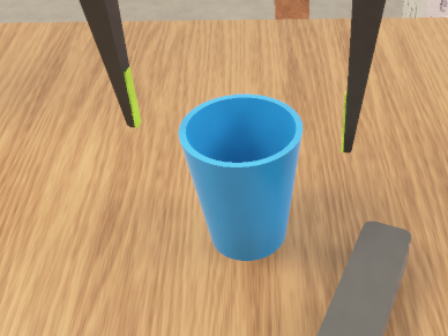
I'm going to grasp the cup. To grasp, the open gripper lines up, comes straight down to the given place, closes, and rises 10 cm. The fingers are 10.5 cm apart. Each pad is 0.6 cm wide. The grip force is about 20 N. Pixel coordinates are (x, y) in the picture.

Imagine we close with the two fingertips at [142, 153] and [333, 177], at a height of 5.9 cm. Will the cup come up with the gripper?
Yes.
